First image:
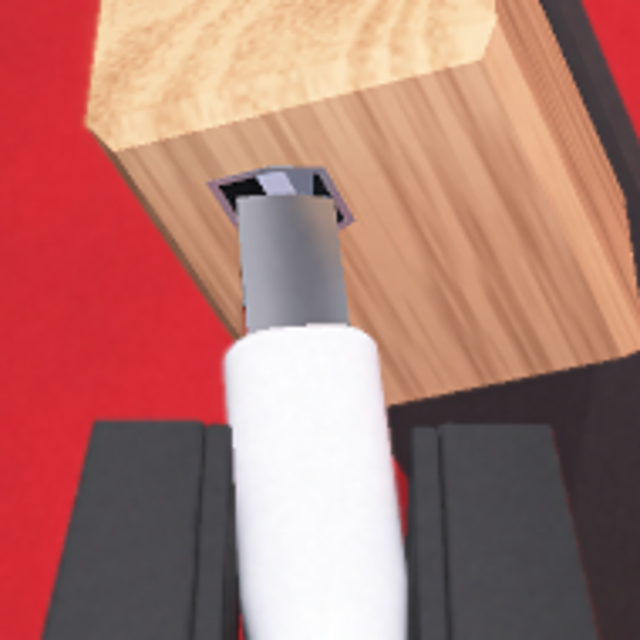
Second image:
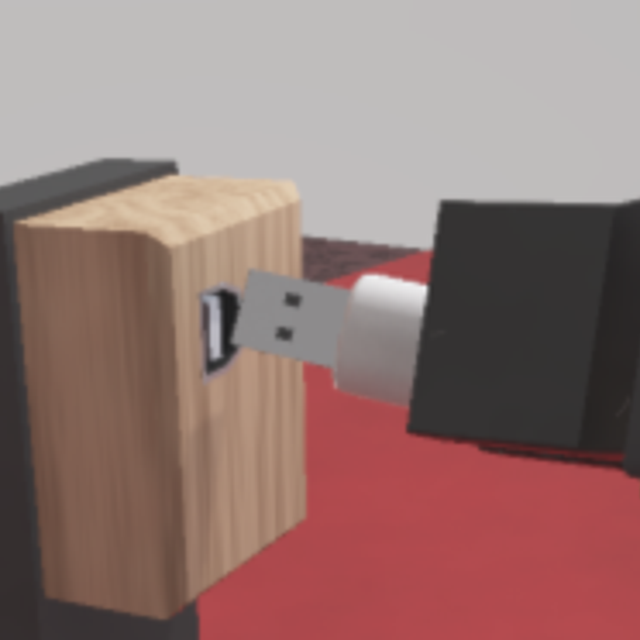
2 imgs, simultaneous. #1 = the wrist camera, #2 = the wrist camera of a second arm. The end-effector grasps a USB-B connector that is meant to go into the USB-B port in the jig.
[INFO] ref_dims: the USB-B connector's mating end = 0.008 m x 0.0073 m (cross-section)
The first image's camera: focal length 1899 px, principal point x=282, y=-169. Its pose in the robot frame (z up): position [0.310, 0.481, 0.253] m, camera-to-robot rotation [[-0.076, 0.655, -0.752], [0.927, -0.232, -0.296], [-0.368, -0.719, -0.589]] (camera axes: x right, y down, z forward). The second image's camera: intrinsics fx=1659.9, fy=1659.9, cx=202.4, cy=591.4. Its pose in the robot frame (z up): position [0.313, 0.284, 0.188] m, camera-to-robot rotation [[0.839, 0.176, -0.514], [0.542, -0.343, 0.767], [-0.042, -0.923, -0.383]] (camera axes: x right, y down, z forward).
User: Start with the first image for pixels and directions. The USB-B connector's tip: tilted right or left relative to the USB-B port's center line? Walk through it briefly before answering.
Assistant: Tip at x=285, y=220
30 mm back along its center line: x=325, y=620
If it were straight, that would be at x=276, y=598
The difference has a component of 50.4 px right
At about 15.62 px/mm, that's 50.4 / 15.62 = 3.2 mm
Its tail end leans asin(3.2 / 30) = 6° that way, so its tip points left
Final answer: left

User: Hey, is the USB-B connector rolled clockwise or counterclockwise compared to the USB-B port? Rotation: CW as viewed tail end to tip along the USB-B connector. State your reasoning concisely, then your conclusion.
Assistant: Across its tip, its midline runs from x=237, y=224 to x=333, y=217
Matched to the USB-B port, that would run from x=241, y=233 to x=330, y=207
So it's rolled about 21° clockwise
Final answer: clockwise

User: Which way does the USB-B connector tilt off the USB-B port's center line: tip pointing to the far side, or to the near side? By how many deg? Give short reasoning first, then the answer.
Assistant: If it were straight, the USB-B connector would be seen about 51° from end-on
It's seen about 58° from end-on
Its tail end leans 58 - 51 = 7° to the far side, so its tip points to the near side
Final answer: 7° to the near side

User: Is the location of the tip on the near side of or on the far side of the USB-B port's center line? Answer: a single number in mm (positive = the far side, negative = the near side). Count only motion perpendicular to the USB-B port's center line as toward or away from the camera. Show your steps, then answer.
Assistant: The first image: tip at x=285, y=220, USB-B port at x=284, y=207
The second image: tip at x=251, y=310, USB-B port at x=221, y=329
Let g be the gap along the axis, d the offset away from the first image's camera, and s the offset to the right in the first image
s ≈ 0.1 mm
In the first image it looks 1.0 mm out along the axis: 0.78 g + 0.63 d = 1.0
In the second image it looks -2.3 mm across the axis (down is positive): 0.99 d + 0.12 s = -2.3
Solving: g = 3.2 mm, d = -2.3 mm
Final answer: -2.3
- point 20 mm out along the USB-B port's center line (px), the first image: x=279, y=435
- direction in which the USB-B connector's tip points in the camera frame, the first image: [-0.09, -0.72, 0.69]
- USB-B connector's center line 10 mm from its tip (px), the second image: x=338, y=330
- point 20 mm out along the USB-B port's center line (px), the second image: x=394, y=345
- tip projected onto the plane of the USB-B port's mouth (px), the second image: x=225, y=308
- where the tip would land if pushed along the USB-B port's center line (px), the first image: x=286, y=188
